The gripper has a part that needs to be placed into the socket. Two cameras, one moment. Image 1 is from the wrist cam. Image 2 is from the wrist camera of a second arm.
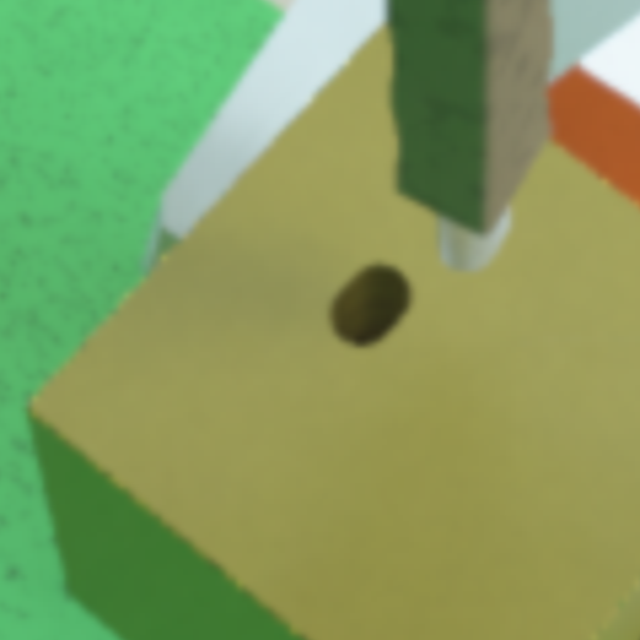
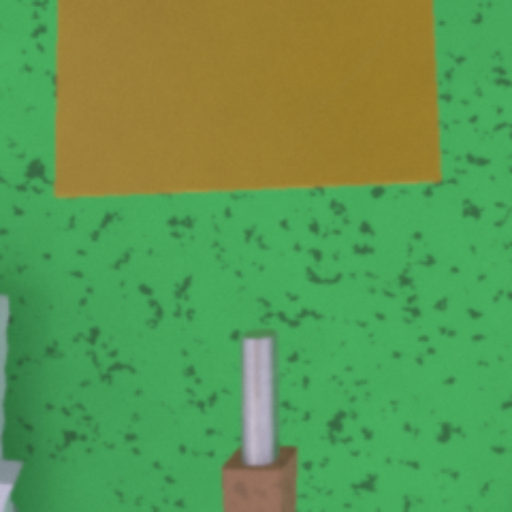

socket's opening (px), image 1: (370, 304)
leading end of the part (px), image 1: (473, 234)
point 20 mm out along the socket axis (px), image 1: (376, 144)
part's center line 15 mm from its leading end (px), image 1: (473, 110)
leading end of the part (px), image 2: (259, 333)
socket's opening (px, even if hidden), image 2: (208, 184)
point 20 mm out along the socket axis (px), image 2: (210, 432)
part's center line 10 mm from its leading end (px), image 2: (260, 462)
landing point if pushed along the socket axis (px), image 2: (257, 183)
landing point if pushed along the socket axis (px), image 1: (463, 325)
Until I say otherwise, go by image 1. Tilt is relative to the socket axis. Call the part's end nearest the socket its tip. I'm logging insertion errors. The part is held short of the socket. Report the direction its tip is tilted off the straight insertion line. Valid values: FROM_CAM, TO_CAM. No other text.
FROM_CAM
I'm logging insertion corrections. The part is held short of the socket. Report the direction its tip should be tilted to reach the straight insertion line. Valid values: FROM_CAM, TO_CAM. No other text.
TO_CAM
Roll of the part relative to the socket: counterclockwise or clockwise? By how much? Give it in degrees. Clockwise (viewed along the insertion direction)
9 deg counterclockwise
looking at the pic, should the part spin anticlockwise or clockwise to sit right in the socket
clockwise
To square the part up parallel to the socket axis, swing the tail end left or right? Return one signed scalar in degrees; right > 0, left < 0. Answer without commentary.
2
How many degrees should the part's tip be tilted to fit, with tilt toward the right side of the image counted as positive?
-2°
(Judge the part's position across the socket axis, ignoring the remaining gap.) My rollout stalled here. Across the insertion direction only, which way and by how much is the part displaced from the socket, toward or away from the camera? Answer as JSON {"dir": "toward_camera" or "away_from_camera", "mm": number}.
{"dir": "toward_camera", "mm": 0.9}
